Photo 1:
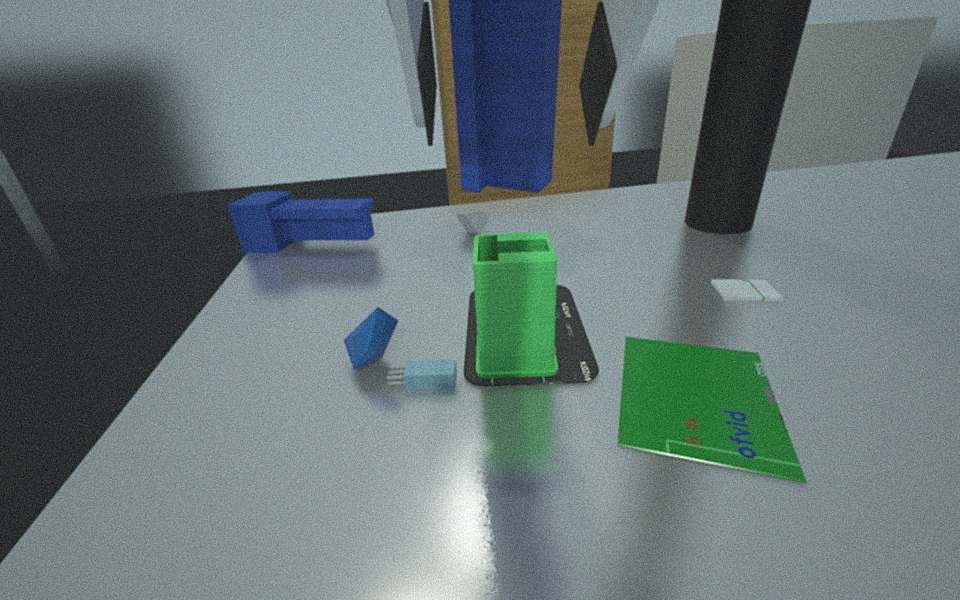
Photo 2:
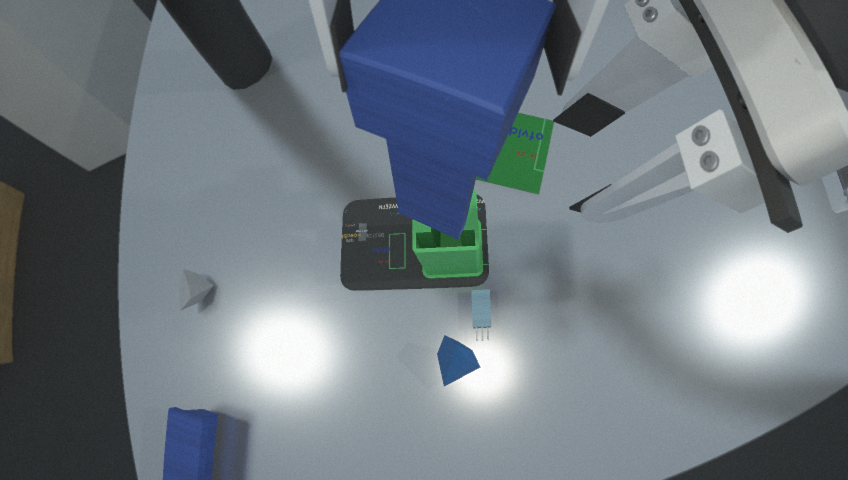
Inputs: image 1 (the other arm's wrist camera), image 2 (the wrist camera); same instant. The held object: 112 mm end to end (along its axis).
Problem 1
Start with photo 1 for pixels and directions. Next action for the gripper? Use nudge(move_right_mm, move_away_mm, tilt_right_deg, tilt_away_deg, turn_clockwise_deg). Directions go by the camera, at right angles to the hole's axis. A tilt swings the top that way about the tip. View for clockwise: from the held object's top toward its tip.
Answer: nudge(0.1, 1.0, -1, 7, -26)

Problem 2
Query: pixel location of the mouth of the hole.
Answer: [512, 246]

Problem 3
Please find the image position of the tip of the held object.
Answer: [511, 183]

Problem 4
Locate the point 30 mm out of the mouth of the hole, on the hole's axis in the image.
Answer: [511, 177]

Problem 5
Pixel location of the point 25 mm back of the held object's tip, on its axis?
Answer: [511, 119]

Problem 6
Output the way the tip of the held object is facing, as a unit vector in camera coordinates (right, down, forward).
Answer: [0.04, 0.82, 0.58]

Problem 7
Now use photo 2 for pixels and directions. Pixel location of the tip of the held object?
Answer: [441, 199]

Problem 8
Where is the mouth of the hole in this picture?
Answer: [444, 219]

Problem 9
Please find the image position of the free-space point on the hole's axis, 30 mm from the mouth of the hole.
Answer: [439, 197]

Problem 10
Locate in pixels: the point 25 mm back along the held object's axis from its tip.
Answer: [443, 176]

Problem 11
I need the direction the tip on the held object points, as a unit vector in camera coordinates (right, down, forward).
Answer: [0.01, 0.31, 0.95]

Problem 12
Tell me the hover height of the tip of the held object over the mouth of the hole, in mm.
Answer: 28

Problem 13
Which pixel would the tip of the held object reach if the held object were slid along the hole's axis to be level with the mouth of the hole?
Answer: [446, 219]

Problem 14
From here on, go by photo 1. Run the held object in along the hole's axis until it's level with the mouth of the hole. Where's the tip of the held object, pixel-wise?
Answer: [512, 247]
